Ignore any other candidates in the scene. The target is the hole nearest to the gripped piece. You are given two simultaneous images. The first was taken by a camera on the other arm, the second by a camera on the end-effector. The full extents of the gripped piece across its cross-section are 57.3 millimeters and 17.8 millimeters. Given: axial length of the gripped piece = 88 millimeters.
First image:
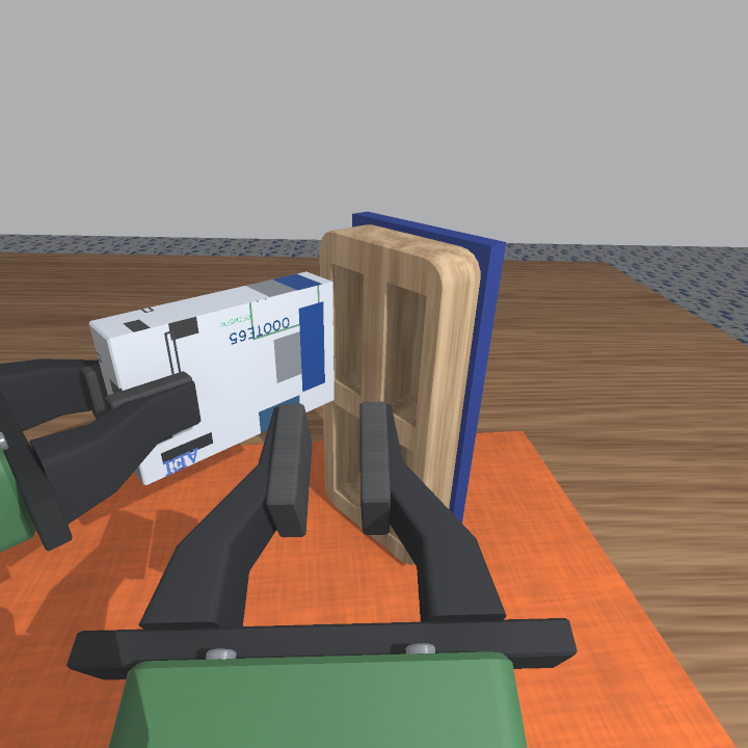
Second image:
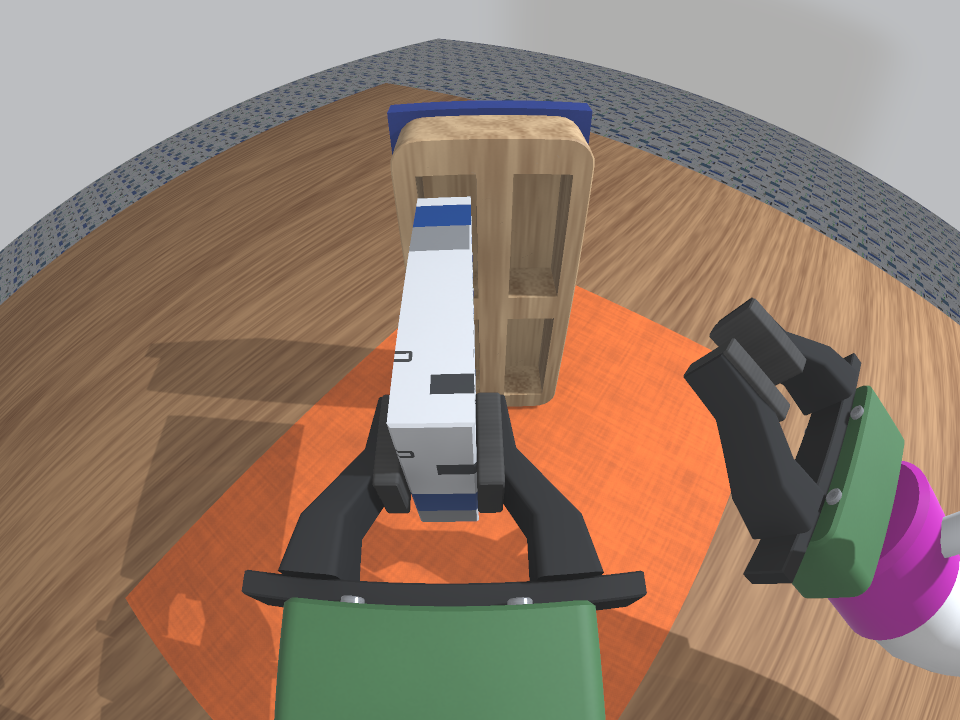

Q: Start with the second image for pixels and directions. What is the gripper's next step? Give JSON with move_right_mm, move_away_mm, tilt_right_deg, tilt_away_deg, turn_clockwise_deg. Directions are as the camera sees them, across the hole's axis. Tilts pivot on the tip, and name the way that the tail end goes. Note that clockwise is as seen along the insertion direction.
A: {"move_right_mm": 0.1, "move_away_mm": 1.5, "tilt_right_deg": 0, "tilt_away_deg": 0, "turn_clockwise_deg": 0}

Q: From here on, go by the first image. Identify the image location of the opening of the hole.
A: (346, 332)

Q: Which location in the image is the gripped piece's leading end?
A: (321, 337)

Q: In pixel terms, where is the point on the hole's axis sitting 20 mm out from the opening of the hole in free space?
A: (312, 343)

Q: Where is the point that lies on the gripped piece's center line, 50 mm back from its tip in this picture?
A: (220, 372)

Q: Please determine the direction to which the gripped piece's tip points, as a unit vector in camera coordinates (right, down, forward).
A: [0.72, -0.31, 0.63]

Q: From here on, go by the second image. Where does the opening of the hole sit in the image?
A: (449, 243)

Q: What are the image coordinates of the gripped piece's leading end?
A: (448, 262)

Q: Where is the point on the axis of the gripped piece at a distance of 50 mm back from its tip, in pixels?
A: (444, 366)

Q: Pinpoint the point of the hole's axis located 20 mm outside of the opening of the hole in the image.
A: (448, 274)

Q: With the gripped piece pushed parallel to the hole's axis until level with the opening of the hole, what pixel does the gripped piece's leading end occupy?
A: (449, 240)

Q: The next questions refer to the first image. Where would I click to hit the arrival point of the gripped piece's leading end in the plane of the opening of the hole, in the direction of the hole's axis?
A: (346, 329)

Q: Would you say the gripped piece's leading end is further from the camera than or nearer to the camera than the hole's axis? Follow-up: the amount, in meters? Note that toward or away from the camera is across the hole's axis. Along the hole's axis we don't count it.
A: Nearer, 0.0008 m

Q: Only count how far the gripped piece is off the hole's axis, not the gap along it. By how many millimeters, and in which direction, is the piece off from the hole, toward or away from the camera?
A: 0.8 mm toward the camera
